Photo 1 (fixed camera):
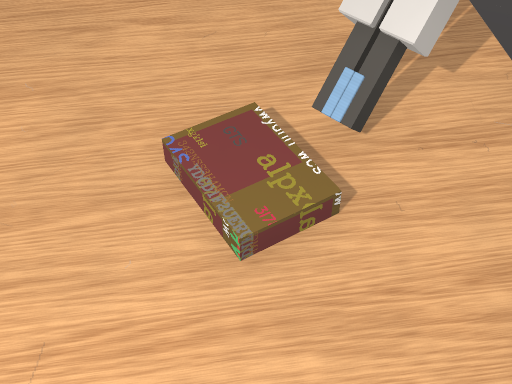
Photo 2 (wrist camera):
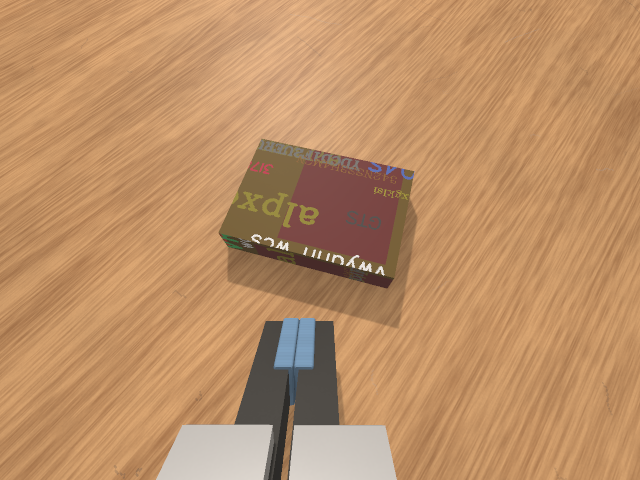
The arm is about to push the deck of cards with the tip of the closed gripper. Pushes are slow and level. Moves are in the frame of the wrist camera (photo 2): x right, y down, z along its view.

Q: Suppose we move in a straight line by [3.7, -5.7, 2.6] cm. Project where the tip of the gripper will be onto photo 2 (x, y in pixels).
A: [375, 207]

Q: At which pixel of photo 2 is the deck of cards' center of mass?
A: [320, 209]

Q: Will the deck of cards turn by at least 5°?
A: Yes.
